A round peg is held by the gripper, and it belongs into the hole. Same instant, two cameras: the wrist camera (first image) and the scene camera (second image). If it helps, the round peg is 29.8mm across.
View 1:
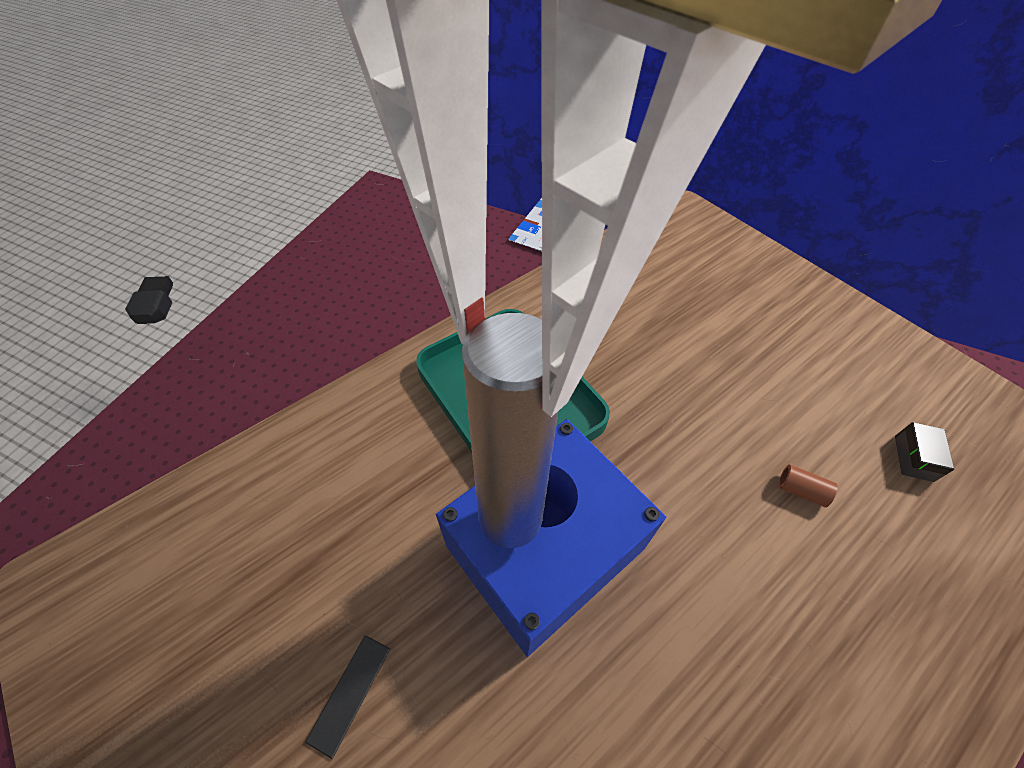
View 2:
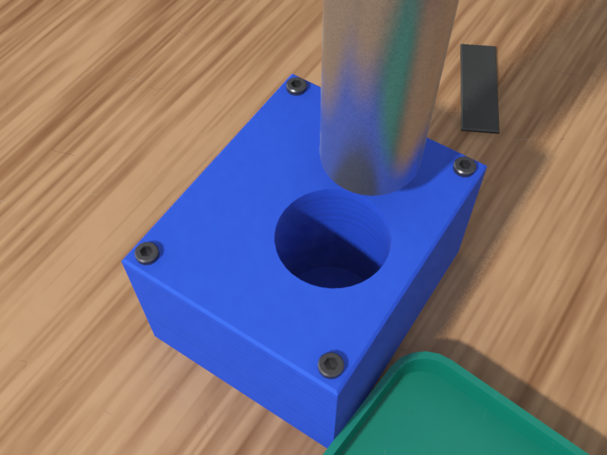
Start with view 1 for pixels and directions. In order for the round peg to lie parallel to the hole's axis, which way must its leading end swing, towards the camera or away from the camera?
away
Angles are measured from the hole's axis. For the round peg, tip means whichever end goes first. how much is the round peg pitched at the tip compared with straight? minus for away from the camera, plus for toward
+3°
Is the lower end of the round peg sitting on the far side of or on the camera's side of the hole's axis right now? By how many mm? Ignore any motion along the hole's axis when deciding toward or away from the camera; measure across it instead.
camera's side, 18.0 mm
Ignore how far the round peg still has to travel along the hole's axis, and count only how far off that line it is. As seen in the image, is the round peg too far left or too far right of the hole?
Too far left
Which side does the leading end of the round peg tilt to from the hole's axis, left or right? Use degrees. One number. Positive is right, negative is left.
0
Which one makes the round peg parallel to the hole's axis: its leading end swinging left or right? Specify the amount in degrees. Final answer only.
0°
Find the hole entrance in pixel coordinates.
(544, 494)
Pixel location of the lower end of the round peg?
(510, 518)
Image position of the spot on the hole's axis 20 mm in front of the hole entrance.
(546, 477)
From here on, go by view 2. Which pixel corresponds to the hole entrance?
(332, 236)
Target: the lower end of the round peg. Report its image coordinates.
(370, 156)
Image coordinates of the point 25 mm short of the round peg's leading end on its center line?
(377, 101)
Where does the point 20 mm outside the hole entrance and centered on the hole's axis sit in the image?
(334, 197)
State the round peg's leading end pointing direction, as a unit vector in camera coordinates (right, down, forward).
[0.01, 0.50, 0.87]
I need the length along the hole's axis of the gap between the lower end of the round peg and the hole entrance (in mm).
10.9 mm
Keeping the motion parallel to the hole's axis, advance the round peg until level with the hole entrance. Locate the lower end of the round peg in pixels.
(367, 178)
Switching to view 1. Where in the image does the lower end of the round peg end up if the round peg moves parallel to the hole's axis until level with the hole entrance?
(510, 526)
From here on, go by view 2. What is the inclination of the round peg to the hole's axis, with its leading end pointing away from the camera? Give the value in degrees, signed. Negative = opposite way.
3
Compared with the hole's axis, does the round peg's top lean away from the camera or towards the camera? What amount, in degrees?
towards, 3°
